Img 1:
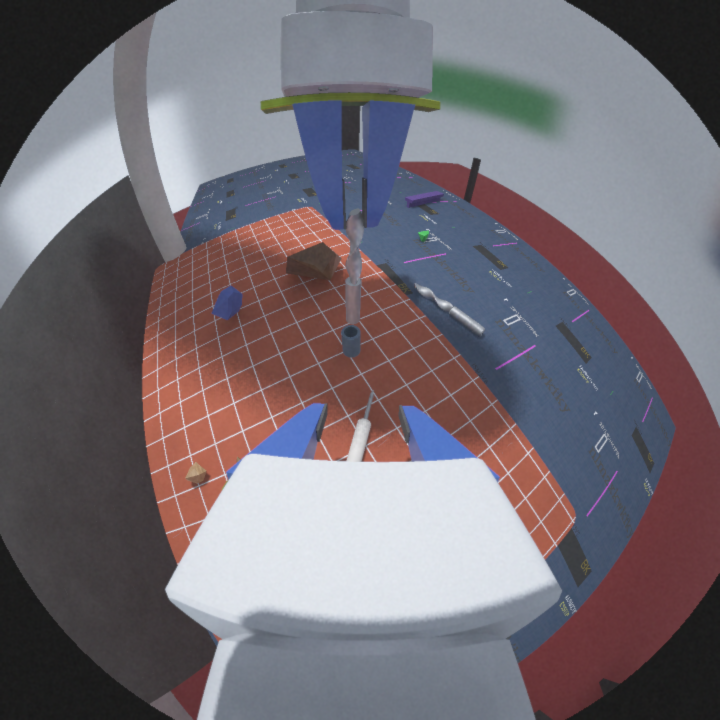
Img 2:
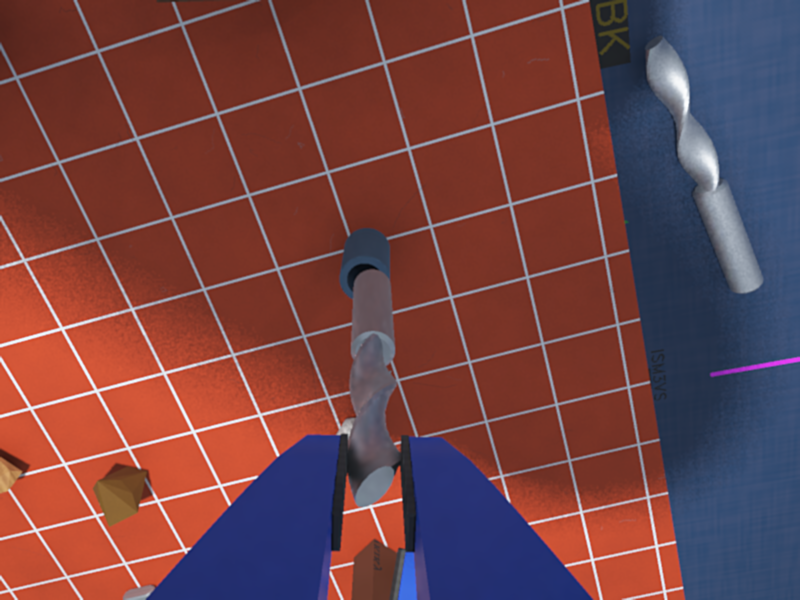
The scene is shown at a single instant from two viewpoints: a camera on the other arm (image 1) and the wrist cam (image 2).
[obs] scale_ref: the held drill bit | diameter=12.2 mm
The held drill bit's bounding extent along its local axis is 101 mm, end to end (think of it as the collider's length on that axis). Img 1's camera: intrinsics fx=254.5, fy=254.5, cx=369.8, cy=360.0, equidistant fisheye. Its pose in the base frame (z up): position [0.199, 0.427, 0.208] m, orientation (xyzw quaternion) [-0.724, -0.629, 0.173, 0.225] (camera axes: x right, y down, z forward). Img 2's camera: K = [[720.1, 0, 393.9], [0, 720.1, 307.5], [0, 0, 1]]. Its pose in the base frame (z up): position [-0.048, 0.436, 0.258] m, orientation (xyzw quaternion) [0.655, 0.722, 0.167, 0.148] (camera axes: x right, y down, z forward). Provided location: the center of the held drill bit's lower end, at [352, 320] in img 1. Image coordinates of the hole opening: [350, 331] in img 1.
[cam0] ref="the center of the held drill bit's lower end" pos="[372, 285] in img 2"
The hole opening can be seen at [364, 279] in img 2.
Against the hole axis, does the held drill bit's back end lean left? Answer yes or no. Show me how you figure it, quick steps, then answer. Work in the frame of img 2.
Leading end at [372, 285]
50 mm back along its center line: [373, 361]
If it were straight, that would be at [368, 360]
The difference has a component of 5.0 px right
At about 3.74 px/mm, that's 5.0 / 3.74 = 1.3 mm
Its back end leans asin(1.3 / 50) = 1° that way, so its leading end points left
Answer: No
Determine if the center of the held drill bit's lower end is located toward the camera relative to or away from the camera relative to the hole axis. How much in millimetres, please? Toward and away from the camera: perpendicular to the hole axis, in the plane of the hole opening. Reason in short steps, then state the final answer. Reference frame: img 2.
Img 2: leading end at [372, 285], hole at [364, 279]
Img 1: leading end at [352, 320], hole at [350, 331]
Let g be the gap along the axis, d the offset away from img 2's camera, and s the offset to the right in img 2
s ≈ 2.7 mm
In img 2 it looks 1.5 mm out along the axis: 0.4 g + 0.92 d - 0.01 s = 1.5
In img 1 it looks 10.3 mm out along the axis: 0.64 g - 0.77 d + 0.07 s = 10.3
Solving: g = 11.7 mm, d = -3.4 mm
Answer: Toward, 3.4 mm
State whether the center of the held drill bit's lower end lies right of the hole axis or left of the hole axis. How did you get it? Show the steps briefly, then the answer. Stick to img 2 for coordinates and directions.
Leading end at [372, 285], hole at [364, 279]
Gap along the axis ≈ 11.8 mm
Pushed straight in, it lands at [373, 271]
Its miss has a component of 7.7 px right
Scale that way ≈ 2.9 px/mm
Offset = 7.7 / 2.9 = 2.7 mm
Answer: Right
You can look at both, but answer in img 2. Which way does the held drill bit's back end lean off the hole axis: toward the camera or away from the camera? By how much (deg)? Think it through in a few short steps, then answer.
If it were straight, the held drill bit would be seen about 24° from end-on
It's seen about 24° from end-on
Its back end leans 24 - 24 = 0°
Answer: 0°
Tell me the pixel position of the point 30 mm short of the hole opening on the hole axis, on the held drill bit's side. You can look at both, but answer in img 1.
[349, 308]
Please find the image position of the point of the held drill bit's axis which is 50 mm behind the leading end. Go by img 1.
[353, 275]
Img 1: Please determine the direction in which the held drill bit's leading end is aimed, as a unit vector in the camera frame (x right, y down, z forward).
[-0.06, 0.55, 0.84]
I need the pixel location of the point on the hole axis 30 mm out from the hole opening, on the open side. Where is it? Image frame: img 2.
[361, 318]
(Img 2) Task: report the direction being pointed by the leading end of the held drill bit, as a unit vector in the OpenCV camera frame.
[-0.03, -0.44, 0.90]
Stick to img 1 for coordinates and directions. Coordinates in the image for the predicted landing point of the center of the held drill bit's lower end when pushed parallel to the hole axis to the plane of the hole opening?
[353, 328]
